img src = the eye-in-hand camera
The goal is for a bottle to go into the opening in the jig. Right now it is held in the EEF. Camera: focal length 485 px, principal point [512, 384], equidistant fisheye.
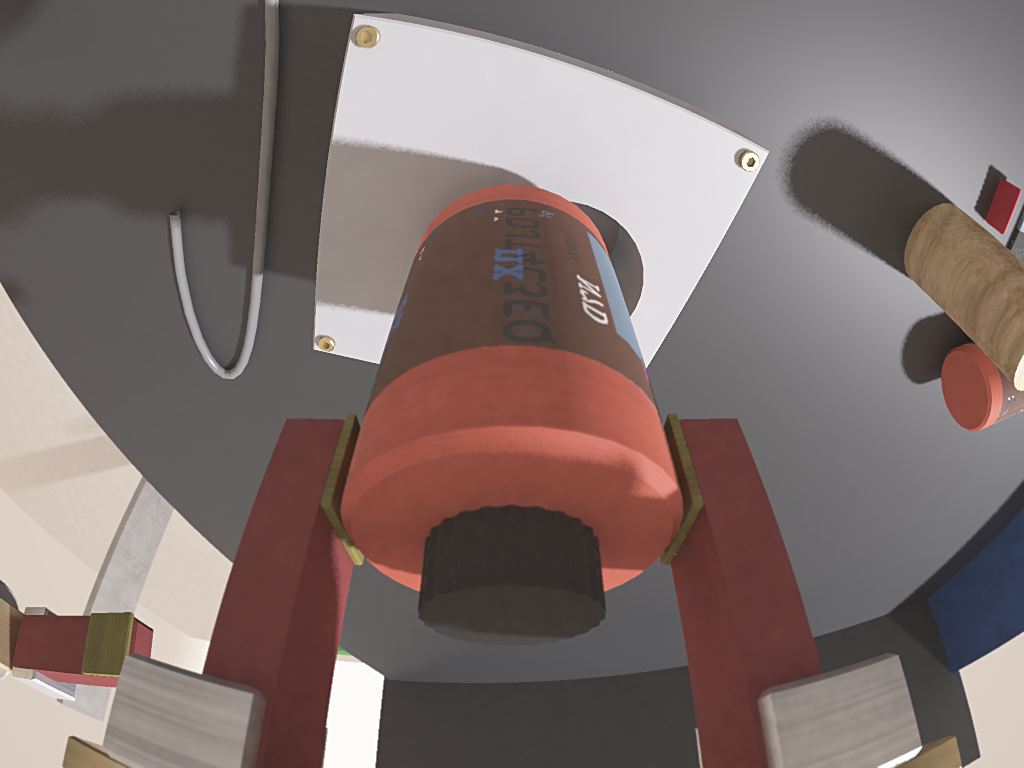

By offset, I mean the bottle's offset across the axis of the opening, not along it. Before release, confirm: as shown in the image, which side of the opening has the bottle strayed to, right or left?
Left
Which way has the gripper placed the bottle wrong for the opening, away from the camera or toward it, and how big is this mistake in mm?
Toward the camera, 10.1 mm.
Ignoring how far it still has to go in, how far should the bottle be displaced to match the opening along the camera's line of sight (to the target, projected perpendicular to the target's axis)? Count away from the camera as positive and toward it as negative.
+10.1 mm
